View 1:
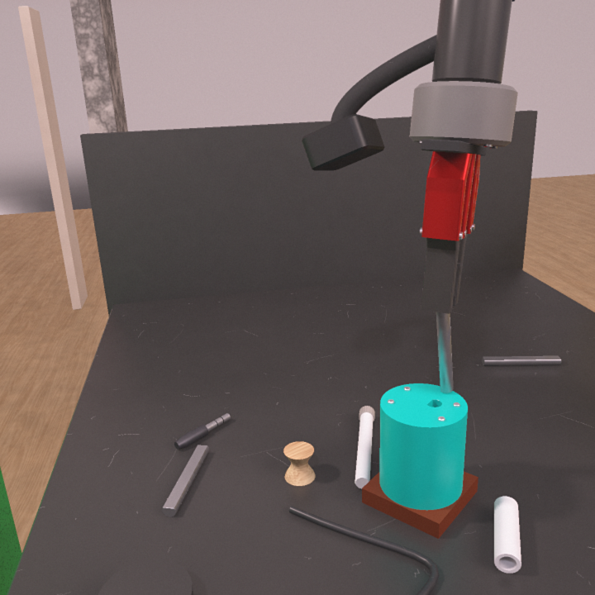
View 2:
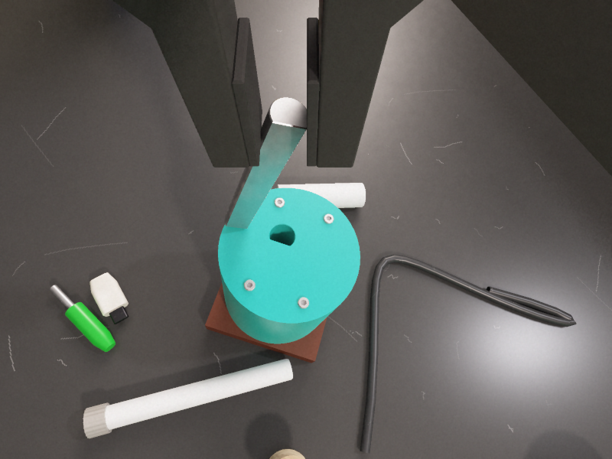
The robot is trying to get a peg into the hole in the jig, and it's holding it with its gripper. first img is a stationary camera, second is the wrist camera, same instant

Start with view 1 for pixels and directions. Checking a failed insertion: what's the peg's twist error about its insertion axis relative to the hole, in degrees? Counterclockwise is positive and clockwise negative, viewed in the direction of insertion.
16.3°
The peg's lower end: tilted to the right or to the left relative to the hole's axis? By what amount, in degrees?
4.7° right
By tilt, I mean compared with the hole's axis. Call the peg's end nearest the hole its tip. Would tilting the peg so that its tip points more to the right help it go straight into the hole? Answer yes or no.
no
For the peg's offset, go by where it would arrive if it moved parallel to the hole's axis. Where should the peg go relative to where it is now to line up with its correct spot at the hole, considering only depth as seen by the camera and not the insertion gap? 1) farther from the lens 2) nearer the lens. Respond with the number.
2
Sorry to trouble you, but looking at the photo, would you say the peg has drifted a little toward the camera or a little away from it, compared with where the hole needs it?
away
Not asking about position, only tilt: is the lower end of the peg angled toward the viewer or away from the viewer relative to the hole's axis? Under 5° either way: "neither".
away
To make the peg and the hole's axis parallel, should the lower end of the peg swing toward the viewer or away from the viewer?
toward
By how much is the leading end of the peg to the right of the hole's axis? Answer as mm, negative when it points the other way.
8.0
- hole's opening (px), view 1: (433, 403)
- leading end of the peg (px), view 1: (445, 388)
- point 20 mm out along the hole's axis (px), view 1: (435, 378)
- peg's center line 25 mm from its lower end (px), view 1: (444, 361)
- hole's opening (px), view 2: (282, 236)
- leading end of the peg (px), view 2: (236, 221)
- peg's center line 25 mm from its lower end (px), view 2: (247, 199)
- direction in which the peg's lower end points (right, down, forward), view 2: [-0.31, 0.31, 0.90]
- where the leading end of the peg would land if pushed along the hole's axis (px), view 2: (236, 223)
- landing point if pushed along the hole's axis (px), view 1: (445, 391)
